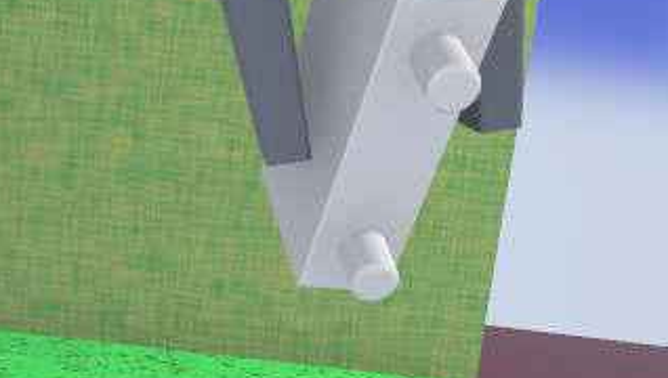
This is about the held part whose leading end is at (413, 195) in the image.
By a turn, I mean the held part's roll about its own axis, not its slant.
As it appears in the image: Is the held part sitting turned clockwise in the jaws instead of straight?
yes
